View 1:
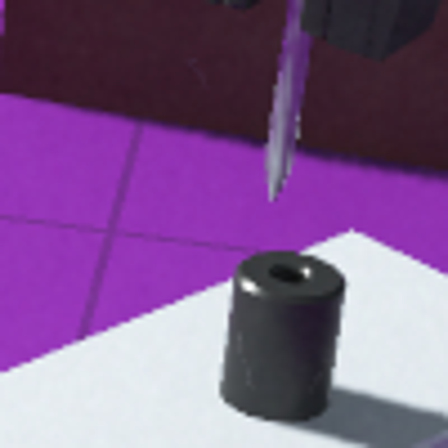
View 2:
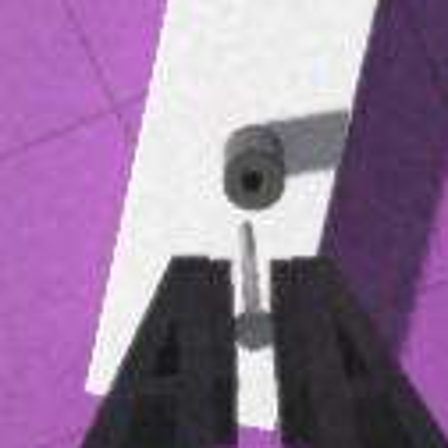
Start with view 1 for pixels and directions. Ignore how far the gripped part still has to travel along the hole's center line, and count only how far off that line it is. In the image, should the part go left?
No

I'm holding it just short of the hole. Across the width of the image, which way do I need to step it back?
To the right.

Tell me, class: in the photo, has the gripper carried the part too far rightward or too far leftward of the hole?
It has carried it too far leftward.

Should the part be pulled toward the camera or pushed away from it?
pushed
